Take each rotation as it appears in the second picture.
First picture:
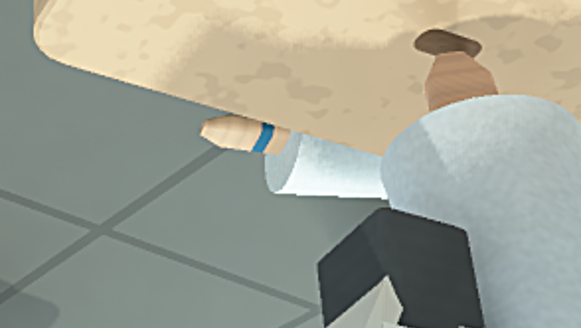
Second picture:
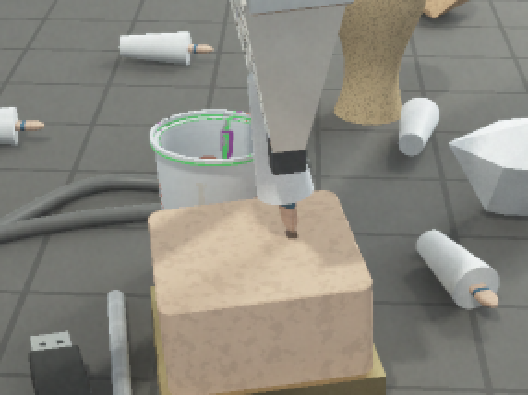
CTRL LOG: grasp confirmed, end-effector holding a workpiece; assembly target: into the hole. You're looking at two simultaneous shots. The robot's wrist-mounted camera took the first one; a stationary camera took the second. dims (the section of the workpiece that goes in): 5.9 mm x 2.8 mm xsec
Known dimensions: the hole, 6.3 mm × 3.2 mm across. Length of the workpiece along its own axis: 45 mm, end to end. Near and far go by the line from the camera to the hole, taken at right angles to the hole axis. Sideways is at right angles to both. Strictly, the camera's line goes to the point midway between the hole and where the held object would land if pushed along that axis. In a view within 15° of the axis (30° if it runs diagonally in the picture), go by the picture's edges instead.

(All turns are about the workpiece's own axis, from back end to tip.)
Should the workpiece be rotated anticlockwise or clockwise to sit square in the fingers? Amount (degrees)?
32° clockwise

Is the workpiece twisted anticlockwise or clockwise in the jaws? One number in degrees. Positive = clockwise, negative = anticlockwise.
-32
